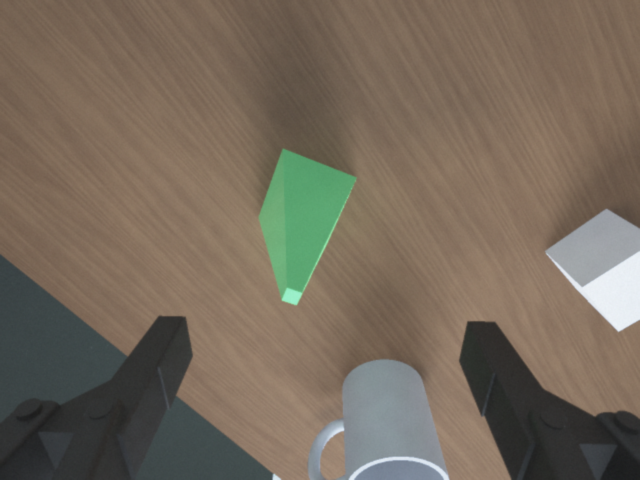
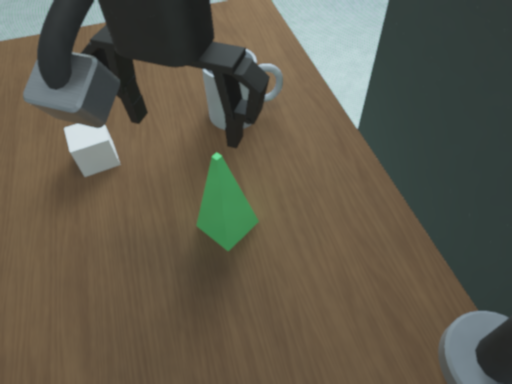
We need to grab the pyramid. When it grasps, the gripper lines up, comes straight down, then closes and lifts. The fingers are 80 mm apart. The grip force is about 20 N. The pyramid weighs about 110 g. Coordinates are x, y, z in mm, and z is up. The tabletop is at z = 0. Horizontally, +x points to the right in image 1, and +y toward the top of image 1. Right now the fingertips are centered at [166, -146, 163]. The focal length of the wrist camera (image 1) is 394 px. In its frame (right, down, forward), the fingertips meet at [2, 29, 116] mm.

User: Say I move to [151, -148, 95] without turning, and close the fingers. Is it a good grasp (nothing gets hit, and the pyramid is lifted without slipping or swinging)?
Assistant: No

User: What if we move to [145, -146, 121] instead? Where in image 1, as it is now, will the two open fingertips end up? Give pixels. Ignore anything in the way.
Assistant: [171, 263] and [375, 266]
